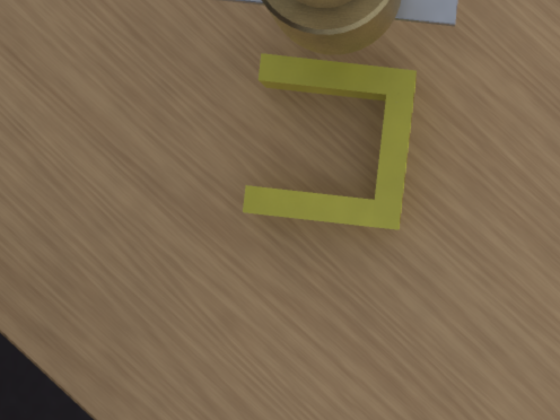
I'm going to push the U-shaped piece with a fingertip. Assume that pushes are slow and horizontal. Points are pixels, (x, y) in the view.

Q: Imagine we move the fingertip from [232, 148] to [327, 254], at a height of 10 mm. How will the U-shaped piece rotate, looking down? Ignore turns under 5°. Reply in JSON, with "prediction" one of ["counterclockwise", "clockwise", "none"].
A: {"prediction": "counterclockwise"}
